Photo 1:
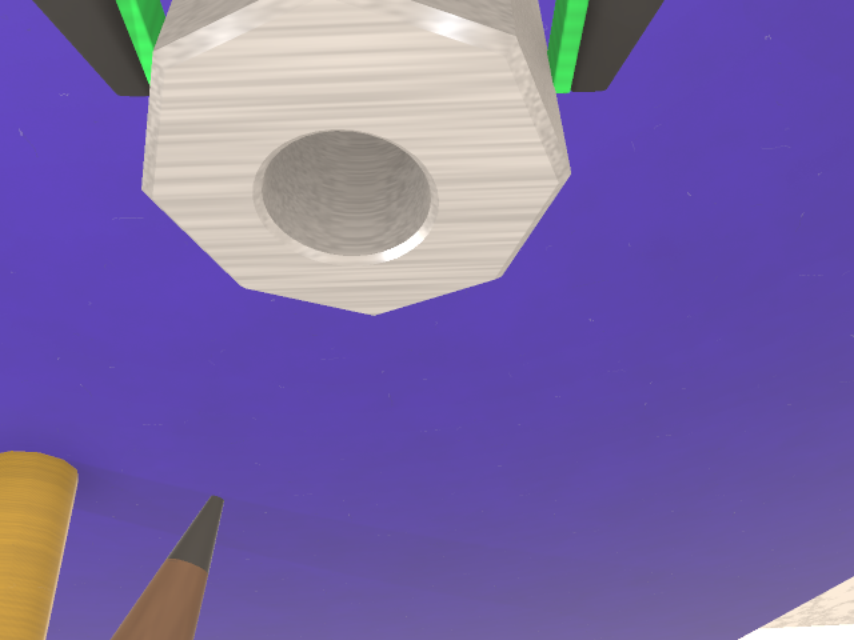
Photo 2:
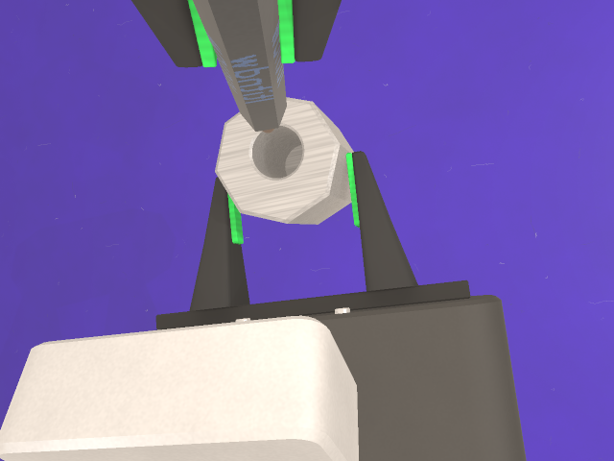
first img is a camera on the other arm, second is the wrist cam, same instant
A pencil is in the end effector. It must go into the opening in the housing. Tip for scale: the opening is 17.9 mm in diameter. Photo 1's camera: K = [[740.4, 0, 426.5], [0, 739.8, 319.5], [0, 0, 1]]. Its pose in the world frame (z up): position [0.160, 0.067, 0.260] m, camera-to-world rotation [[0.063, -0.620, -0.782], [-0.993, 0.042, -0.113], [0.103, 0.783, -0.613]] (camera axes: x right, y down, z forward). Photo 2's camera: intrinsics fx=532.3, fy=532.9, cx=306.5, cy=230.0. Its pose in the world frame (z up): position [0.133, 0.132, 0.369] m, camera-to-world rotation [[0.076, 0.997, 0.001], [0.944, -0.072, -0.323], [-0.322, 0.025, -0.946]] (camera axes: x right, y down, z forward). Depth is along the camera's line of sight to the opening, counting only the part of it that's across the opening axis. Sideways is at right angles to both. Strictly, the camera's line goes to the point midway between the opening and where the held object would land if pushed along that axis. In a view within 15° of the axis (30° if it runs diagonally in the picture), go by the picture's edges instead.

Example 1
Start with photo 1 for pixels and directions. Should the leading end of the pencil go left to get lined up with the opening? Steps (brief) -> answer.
Leading end at (217, 498), opening at (346, 204)
Gap along the axis ≈ 33.3 mm
Pushed straight in, it lands at (268, 200)
Its miss has a component of 77.5 px left
Scale that way ≈ 9.66 px/mm
Offset = 77.5 / 9.66 = 8.0 mm
Final answer: no

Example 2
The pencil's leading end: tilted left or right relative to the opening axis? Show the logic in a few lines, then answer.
Leading end at (217, 498)
10 mm back along its center line: (159, 630)
If it were straight, that would be at (194, 634)
The difference has a component of 36.3 px left
At about 14.94 px/mm, that's 36.3 / 14.94 = 2.4 mm
Its rear end leans asin(2.4 / 10) = 14° that way, so its leading end points right
Final answer: right

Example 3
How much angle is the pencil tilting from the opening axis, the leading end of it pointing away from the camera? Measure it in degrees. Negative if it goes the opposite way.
-4
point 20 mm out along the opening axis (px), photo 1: (334, 360)
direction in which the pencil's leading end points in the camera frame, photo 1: [0.24, -0.78, 0.58]
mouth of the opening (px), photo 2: (276, 151)
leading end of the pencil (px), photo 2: (269, 131)
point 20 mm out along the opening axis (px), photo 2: (257, 142)
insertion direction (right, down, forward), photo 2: [0.24, 0.00, 0.97]
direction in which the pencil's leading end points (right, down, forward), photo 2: [-0.01, 0.05, 1.00]
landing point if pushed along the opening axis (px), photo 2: (299, 149)

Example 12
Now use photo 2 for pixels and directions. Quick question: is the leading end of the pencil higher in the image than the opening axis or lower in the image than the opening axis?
higher

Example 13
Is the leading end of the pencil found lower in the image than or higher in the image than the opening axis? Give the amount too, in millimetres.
higher, 4.3 mm
